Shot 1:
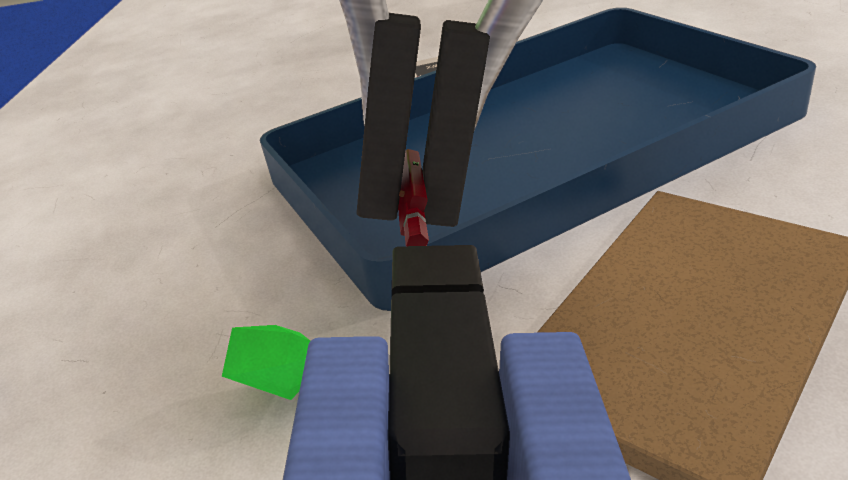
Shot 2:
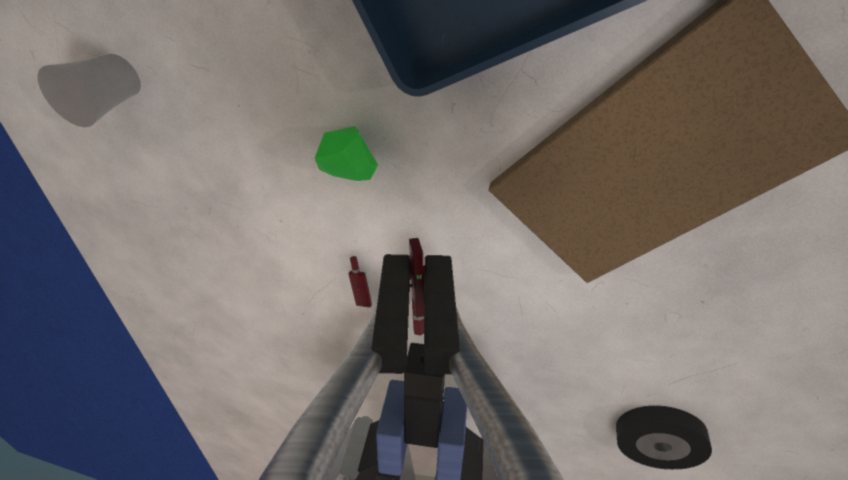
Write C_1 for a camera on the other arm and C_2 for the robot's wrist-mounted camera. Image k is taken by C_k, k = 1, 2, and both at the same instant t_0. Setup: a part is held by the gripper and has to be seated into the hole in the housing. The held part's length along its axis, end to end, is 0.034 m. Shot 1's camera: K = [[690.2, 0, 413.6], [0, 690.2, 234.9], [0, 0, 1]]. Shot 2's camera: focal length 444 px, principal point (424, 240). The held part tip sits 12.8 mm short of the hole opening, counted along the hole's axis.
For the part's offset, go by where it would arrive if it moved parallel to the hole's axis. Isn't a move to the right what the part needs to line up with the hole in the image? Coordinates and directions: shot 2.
Yes
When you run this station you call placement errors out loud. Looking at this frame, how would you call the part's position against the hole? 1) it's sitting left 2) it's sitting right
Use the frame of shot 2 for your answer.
1
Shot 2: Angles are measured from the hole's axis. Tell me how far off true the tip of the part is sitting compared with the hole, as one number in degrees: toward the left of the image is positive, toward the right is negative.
-3°
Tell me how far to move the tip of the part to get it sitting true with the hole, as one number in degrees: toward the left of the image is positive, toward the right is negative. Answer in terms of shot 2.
3°
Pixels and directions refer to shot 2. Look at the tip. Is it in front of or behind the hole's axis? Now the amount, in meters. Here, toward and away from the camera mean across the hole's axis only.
0.000 m
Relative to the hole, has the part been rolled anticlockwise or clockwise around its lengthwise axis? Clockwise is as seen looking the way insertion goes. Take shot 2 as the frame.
Anticlockwise
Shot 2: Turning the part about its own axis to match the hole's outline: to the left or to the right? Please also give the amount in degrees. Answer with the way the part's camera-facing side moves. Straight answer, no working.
18 degrees left
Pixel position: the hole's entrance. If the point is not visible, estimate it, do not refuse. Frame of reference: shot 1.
(434, 282)
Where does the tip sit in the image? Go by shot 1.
(417, 243)
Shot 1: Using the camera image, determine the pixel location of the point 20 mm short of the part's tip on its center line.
(410, 195)
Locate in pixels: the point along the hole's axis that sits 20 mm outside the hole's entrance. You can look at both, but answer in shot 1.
(430, 225)
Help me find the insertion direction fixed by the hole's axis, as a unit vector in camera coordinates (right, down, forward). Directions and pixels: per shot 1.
[0.01, 0.49, -0.87]
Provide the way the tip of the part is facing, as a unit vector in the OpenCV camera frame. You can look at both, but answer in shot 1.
[0.06, 0.48, -0.87]
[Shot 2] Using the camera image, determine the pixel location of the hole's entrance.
(426, 359)
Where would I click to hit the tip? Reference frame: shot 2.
(419, 331)
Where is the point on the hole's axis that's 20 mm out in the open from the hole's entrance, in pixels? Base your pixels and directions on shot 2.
(427, 315)
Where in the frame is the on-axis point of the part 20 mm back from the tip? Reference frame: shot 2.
(417, 283)
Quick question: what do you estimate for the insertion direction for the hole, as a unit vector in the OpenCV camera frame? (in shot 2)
[-0.02, 0.84, 0.54]
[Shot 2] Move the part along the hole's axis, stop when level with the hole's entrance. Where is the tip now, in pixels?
(418, 358)
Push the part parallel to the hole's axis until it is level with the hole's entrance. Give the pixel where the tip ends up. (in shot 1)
(418, 282)
